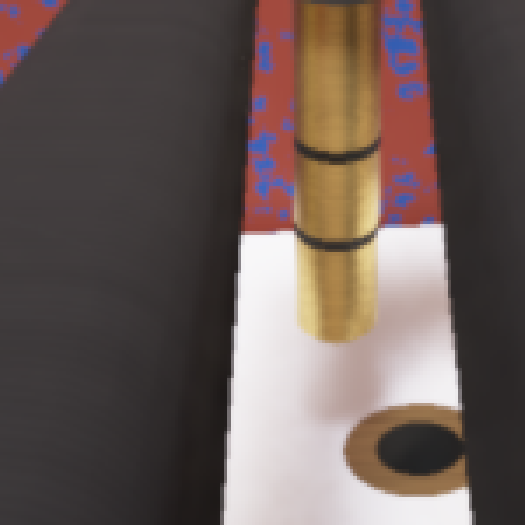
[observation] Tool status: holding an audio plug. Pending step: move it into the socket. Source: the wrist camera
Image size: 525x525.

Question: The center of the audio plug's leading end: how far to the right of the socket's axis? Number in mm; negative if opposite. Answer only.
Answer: -6.0

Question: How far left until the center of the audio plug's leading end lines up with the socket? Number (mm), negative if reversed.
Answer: -6.0

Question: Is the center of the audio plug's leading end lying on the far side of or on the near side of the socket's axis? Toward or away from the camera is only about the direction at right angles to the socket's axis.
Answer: far side

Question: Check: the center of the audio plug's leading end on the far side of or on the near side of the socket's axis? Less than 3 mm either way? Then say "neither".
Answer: neither

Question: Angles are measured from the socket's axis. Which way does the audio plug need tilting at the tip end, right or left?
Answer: Right
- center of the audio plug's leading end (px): (336, 326)
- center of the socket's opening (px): (419, 448)
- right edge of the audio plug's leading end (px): (364, 326)
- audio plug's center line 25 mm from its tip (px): (337, 37)
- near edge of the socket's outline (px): (422, 476)
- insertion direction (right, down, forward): [0.06, 0.92, 0.38]
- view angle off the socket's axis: 53.2°
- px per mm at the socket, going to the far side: 7.8
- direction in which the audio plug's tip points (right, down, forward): [0.01, 0.90, 0.44]
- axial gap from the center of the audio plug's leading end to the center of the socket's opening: 11.0 mm
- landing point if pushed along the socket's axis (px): (343, 443)
